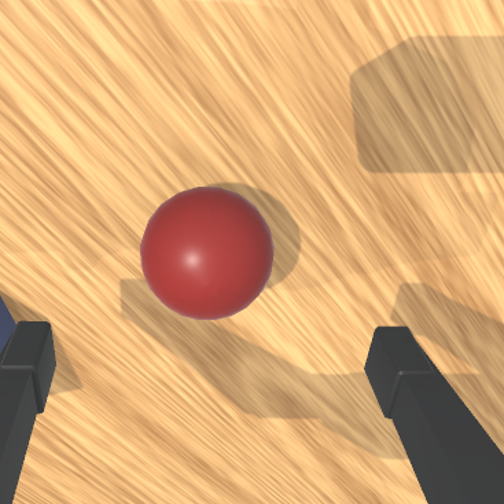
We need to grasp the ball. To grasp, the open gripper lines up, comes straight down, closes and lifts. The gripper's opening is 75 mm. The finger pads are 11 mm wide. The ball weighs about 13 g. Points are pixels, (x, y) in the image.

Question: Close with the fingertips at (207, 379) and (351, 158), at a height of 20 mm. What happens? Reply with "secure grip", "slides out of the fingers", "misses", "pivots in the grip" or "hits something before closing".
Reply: slides out of the fingers
